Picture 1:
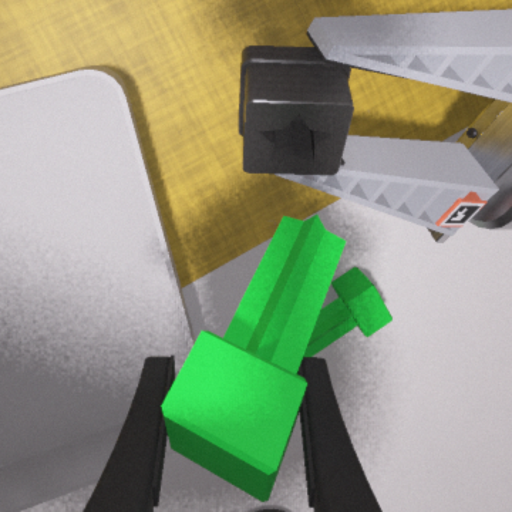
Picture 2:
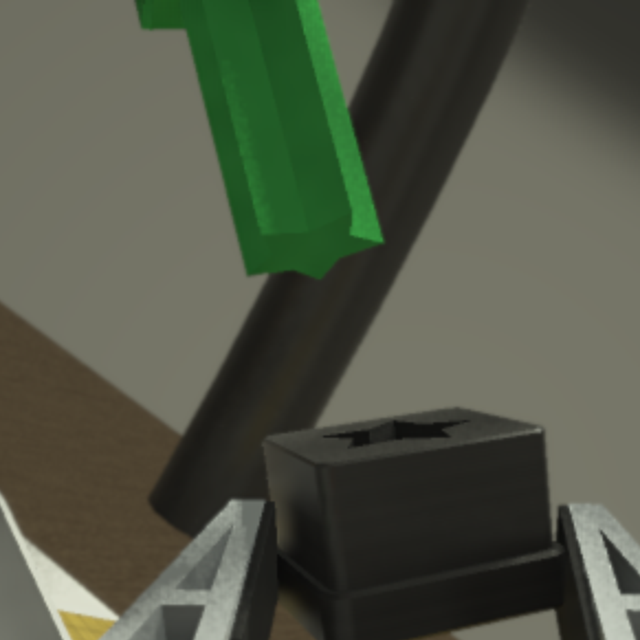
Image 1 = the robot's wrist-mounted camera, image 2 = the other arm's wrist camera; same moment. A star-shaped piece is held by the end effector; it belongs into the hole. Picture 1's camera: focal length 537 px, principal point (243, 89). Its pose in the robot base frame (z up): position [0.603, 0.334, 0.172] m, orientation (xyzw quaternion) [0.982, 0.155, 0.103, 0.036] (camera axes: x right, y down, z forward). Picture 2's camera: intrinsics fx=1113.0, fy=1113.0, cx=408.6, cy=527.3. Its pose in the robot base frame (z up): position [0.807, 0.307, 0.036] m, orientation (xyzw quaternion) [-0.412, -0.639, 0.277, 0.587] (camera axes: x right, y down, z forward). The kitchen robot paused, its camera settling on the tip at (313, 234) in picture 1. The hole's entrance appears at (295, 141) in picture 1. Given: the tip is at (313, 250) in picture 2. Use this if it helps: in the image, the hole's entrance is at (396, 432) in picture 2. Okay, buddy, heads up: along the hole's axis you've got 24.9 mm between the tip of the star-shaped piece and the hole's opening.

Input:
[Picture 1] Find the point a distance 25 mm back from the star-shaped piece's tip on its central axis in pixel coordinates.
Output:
(277, 315)
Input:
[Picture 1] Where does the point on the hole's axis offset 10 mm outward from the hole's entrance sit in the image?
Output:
(297, 167)
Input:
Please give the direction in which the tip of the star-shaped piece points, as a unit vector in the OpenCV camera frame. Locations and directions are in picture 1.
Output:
[0.43, -0.60, 0.68]
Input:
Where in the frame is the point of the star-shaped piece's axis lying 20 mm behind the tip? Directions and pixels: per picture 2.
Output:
(275, 106)
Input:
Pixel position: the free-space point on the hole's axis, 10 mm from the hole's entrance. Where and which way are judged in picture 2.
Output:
(388, 358)
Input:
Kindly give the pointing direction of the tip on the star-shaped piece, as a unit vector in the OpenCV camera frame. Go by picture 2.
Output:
[0.25, 0.95, -0.17]
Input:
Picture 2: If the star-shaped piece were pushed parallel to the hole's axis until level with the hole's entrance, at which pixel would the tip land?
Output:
(336, 447)
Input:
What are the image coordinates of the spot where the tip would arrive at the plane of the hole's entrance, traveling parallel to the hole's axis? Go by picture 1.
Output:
(305, 163)
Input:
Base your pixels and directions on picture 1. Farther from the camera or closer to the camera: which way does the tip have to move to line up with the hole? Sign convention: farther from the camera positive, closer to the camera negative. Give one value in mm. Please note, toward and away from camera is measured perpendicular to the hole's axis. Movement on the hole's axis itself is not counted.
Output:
-10.5
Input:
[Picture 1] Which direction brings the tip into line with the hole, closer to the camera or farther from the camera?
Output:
closer
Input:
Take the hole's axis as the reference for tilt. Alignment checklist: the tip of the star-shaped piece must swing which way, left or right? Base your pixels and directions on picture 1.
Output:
left
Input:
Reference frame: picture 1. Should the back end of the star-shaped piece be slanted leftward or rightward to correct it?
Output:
It should be slanted rightward.
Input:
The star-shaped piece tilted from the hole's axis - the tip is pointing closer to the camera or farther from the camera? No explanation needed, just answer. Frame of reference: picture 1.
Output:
farther
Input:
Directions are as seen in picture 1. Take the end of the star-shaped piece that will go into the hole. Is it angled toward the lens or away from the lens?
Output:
Away from the lens
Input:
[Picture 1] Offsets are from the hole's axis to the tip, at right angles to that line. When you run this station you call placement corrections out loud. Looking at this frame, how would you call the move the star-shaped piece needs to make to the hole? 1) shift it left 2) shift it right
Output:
1
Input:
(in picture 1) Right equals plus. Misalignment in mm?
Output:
2.4 mm
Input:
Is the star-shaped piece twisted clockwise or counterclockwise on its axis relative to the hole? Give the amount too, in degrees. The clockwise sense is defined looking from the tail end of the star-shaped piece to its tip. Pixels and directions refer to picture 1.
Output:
1 deg counterclockwise
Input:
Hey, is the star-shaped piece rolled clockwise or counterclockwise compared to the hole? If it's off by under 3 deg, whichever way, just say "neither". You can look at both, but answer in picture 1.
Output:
neither
